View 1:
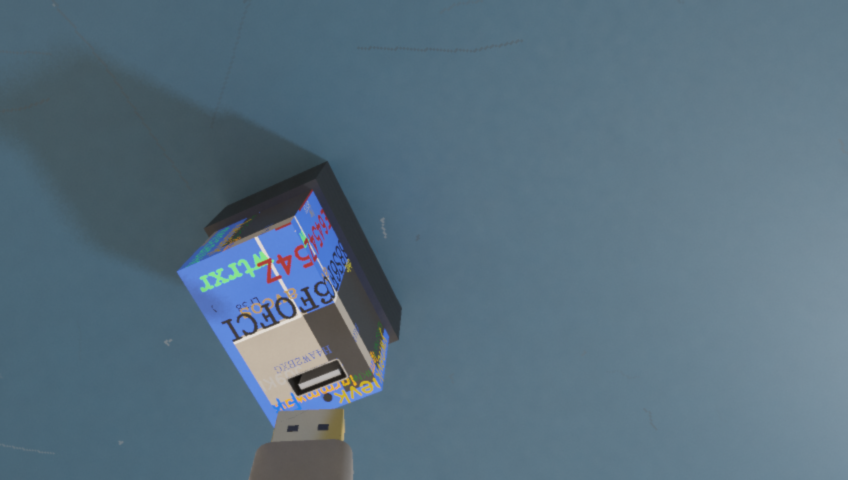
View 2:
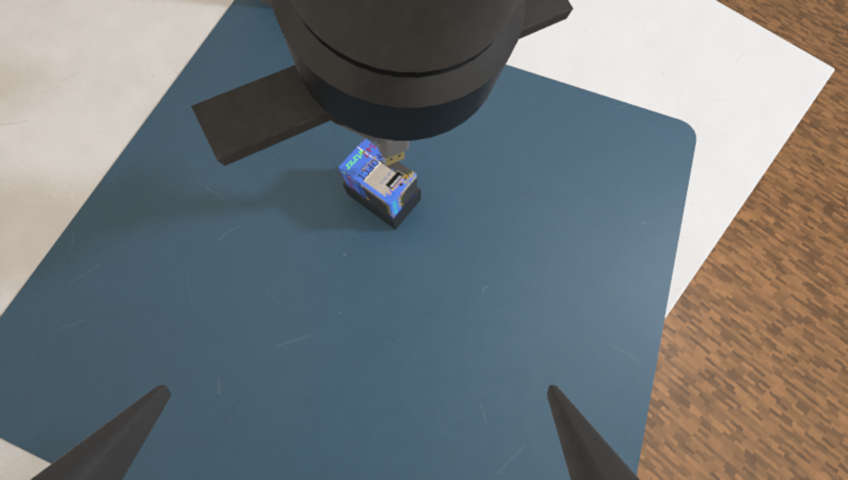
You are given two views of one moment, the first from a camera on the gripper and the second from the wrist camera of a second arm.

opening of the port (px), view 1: [317, 378]
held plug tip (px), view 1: [311, 419]
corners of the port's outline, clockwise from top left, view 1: [286, 379], [337, 359], [347, 377], [297, 396]
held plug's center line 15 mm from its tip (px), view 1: [303, 474]
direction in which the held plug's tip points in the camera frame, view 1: [-0.07, -0.35, 0.94]
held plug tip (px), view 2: [393, 159]
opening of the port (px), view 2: [394, 180]
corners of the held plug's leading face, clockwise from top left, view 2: [382, 160], [400, 152], [404, 158], [385, 166]
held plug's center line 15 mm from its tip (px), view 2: [393, 144]
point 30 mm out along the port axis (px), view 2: [390, 155]
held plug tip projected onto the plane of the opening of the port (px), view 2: [395, 174]
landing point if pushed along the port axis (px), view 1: [327, 365]
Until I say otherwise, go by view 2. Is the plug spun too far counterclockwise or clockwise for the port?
Clockwise
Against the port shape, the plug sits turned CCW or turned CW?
CW
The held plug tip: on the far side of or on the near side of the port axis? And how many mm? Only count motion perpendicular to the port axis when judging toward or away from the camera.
far side, 4 mm
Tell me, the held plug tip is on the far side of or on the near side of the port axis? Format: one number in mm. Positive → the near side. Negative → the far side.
-4
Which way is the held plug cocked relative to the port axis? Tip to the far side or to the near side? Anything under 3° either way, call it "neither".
neither
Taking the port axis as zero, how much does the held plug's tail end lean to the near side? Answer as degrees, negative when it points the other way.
-1
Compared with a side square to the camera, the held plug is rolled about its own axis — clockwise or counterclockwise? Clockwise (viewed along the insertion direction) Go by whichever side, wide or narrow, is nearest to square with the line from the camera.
counterclockwise
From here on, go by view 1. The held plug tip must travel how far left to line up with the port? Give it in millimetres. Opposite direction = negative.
1
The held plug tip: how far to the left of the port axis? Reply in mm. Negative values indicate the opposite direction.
-1
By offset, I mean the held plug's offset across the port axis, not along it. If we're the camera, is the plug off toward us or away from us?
toward us
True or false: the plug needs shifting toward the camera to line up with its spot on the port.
False
